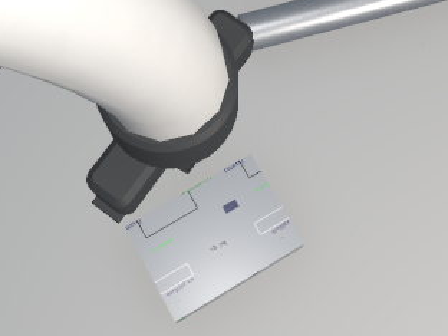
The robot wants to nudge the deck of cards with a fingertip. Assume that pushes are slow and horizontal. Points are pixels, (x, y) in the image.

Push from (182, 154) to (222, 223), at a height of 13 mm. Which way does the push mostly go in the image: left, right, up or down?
down

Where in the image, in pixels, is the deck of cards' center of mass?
(214, 237)

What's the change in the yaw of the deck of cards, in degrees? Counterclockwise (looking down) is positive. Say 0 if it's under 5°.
-10
